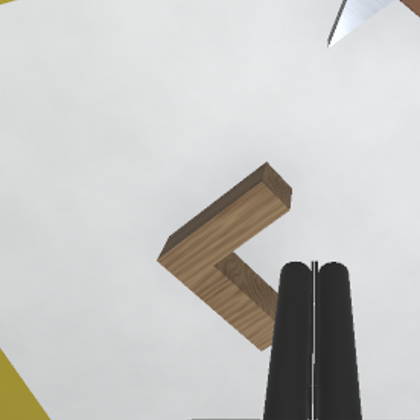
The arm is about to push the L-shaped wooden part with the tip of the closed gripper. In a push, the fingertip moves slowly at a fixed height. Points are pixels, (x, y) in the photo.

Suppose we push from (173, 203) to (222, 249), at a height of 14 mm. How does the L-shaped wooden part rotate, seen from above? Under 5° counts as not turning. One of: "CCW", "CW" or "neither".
neither
